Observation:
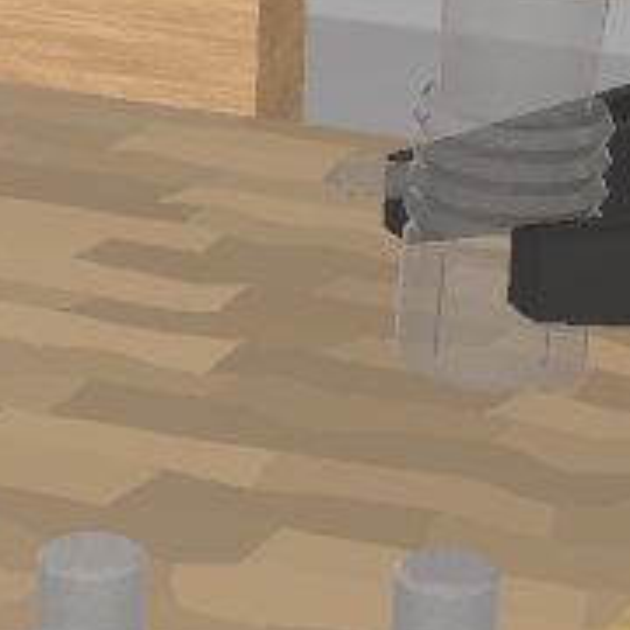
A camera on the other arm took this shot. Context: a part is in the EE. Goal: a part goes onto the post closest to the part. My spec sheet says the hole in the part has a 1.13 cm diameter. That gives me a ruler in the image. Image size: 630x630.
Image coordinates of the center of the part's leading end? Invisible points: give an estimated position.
[489, 357]
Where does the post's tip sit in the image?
[447, 566]
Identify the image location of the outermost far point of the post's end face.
[448, 547]
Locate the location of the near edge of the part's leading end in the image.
[487, 395]
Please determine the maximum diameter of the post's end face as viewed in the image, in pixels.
90 px
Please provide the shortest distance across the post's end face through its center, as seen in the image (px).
37 px
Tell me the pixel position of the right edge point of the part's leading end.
[585, 366]
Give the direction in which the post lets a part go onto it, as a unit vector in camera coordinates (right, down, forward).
[-0.07, 0.94, 0.34]
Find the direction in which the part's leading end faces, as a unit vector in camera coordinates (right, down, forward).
[-0.11, 0.92, 0.38]
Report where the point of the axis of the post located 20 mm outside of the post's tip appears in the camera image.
[458, 380]
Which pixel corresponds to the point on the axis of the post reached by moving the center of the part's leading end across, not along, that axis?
[459, 361]
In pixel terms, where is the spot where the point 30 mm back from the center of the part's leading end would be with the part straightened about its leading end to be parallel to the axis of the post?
[509, 60]
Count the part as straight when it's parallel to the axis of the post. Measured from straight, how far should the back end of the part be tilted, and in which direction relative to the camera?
2.7°, away from the camera
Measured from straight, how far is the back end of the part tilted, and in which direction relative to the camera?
2.7°, toward the camera
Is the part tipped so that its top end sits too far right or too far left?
right
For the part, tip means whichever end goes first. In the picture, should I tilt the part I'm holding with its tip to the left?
No
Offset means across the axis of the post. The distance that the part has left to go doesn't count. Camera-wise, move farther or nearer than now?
Nearer
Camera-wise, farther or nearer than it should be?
Farther
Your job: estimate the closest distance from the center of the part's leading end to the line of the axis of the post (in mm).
3.5 mm
